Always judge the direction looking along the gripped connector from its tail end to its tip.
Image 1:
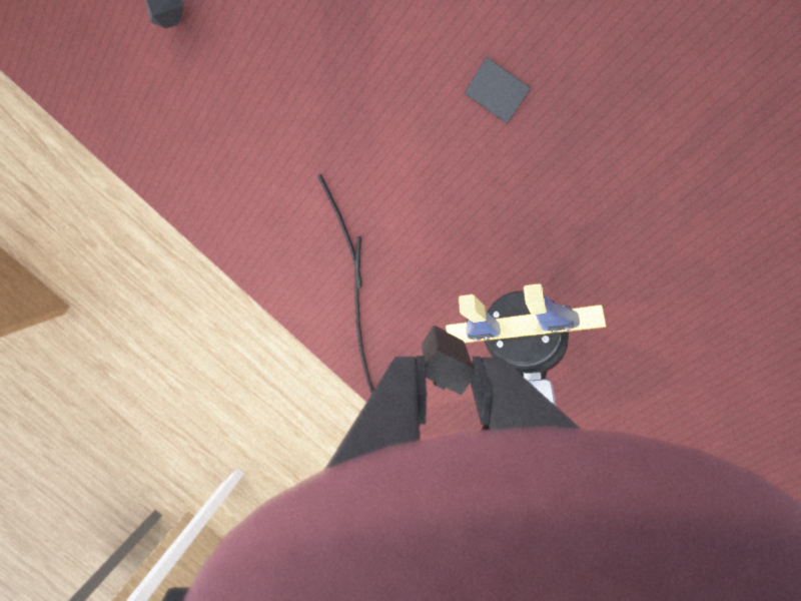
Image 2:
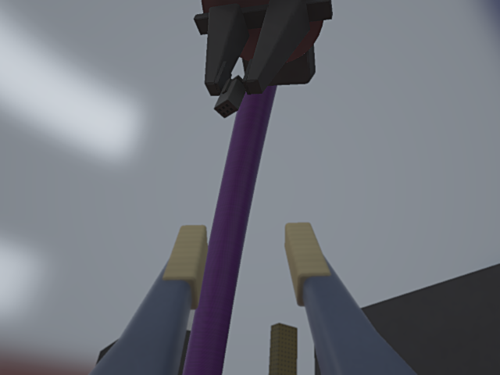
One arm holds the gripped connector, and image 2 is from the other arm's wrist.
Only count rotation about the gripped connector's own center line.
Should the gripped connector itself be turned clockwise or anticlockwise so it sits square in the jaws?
anticlockwise

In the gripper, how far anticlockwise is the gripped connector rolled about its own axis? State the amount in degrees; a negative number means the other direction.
-30
